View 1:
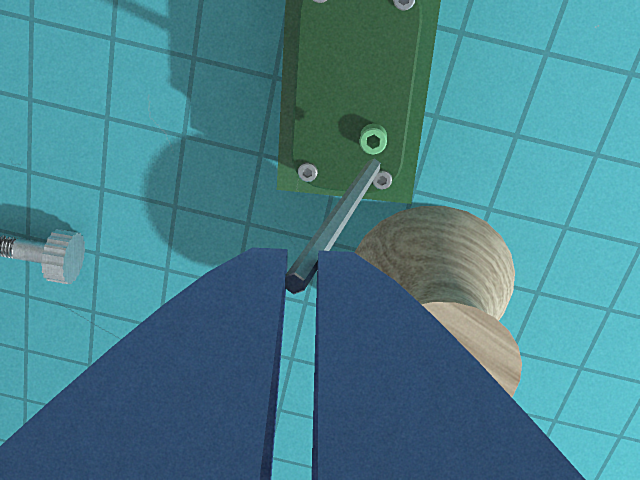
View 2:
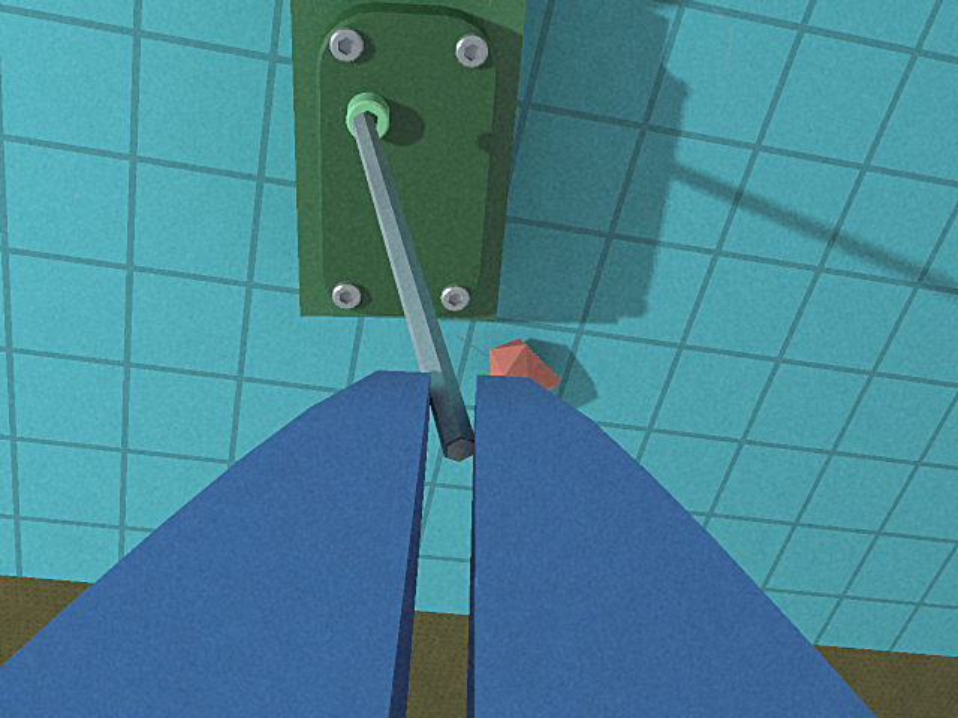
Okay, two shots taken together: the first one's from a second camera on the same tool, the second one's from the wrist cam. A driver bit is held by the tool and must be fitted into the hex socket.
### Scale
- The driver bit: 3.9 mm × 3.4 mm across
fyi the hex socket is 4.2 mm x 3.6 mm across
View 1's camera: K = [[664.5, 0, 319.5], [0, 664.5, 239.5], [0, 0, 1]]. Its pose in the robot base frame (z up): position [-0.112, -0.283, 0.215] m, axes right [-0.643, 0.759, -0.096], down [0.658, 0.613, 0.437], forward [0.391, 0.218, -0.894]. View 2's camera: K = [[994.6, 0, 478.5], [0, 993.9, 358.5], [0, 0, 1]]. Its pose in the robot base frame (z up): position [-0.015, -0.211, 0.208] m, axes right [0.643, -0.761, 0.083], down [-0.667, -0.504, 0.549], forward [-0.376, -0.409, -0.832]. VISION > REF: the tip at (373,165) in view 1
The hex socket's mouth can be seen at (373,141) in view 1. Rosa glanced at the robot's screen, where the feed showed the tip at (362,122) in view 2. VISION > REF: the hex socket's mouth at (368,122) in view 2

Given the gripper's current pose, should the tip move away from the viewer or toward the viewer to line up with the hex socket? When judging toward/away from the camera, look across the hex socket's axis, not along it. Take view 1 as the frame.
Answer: toward
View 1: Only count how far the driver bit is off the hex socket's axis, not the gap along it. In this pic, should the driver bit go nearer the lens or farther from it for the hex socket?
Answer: Nearer
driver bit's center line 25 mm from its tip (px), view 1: (357,190)
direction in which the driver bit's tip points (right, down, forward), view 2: [-0.22, -0.62, 0.76]
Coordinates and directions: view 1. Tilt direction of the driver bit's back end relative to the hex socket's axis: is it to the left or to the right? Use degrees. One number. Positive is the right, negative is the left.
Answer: -8
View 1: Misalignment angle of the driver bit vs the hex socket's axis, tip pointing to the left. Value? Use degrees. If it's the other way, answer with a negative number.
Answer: -8
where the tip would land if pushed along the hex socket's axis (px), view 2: (363,103)
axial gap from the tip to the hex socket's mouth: 10 mm
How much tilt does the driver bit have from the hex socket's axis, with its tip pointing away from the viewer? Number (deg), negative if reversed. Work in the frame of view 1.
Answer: 5
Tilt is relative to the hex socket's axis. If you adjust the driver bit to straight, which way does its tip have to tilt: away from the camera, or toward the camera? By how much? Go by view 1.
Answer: Toward the camera, 5 degrees
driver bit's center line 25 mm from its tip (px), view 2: (384,195)
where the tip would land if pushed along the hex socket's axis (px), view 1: (374,153)
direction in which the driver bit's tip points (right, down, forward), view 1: [0.23, -0.34, 0.91]
